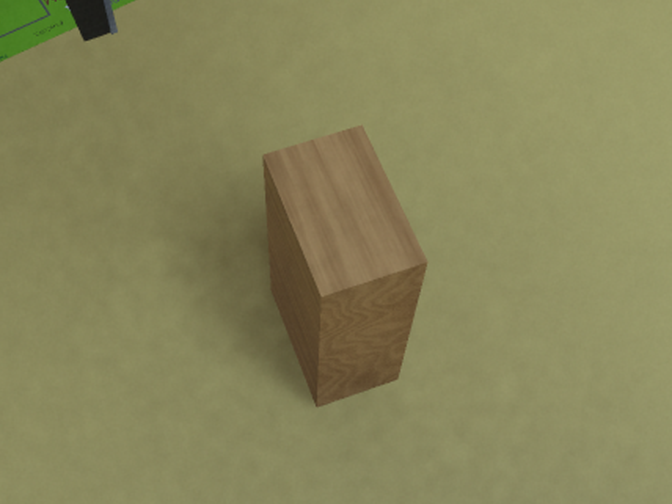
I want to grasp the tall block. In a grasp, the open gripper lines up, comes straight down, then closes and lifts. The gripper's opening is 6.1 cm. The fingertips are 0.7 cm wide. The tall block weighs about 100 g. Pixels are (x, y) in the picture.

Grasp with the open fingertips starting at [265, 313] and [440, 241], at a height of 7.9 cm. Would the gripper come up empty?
No.
